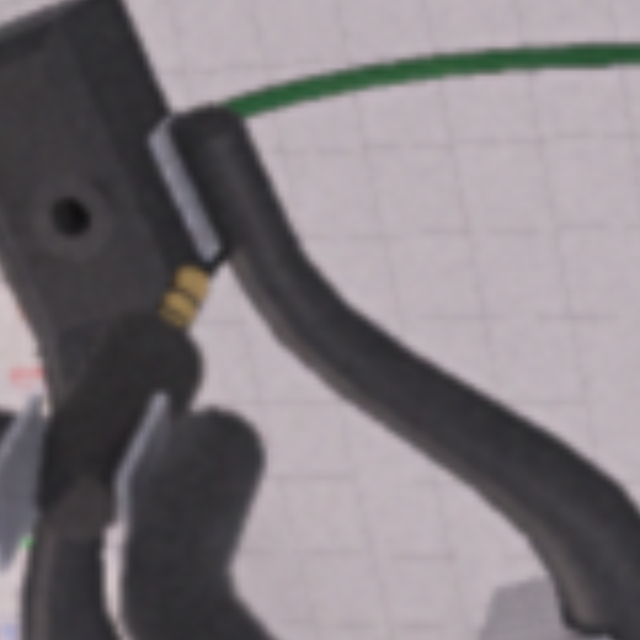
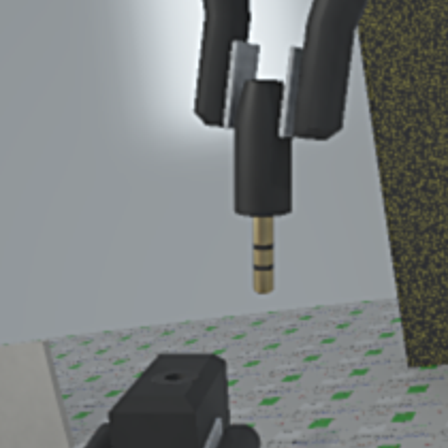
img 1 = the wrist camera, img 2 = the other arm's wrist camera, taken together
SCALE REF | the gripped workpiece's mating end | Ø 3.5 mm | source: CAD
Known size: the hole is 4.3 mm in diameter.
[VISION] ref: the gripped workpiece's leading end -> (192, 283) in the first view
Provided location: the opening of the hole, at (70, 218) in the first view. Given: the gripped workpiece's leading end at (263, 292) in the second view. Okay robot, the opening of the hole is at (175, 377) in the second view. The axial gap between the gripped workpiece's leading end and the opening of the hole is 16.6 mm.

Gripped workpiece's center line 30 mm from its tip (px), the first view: (95, 467)
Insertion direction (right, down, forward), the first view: [0.14, -0.33, 0.93]
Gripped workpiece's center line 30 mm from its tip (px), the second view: (263, 113)
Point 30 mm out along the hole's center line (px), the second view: (164, 212)
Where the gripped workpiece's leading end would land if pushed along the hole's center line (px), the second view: (268, 385)
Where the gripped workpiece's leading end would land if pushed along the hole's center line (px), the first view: (250, 217)
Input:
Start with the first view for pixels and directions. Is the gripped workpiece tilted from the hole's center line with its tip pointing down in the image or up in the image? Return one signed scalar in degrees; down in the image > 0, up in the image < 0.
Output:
-5.4
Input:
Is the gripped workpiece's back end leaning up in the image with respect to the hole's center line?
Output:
No
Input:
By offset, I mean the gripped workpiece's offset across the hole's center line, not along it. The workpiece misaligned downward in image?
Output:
No
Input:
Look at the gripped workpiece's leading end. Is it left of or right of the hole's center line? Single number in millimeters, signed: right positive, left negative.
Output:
19
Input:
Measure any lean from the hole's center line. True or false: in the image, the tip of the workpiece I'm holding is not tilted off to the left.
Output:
False
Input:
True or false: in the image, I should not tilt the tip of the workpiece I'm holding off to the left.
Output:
True
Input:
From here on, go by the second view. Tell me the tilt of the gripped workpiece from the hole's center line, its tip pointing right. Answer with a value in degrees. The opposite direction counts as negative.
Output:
-1.1
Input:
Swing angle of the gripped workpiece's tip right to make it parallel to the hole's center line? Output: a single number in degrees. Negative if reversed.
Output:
1.1
